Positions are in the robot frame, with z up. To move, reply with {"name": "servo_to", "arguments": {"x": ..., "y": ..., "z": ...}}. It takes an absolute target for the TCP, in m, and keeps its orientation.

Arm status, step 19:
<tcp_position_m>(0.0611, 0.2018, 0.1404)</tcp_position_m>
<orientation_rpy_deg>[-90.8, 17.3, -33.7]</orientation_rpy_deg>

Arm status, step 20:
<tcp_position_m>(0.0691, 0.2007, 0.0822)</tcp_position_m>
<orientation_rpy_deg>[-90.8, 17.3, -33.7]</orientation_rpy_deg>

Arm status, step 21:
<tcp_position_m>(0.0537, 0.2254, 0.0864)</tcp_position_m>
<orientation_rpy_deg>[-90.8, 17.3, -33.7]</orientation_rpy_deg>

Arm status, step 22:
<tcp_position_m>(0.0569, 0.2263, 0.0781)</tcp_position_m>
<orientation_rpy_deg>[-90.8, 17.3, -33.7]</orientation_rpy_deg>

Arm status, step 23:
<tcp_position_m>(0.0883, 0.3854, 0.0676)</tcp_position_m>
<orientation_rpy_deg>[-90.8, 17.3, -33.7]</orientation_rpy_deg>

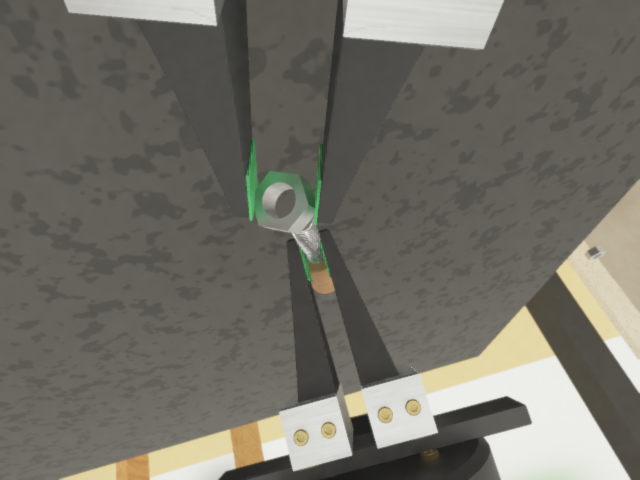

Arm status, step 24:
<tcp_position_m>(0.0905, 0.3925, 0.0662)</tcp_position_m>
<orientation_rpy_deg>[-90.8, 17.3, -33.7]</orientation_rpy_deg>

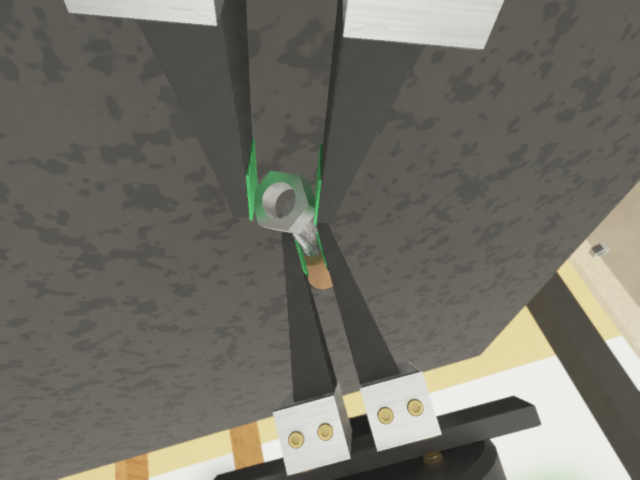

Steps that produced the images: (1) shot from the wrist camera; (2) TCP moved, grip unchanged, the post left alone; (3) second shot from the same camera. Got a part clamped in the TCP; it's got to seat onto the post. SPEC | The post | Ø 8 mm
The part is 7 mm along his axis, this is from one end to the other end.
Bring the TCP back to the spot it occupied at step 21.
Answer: {"name": "servo_to", "arguments": {"x": 0.0537, "y": 0.2254, "z": 0.0864}}
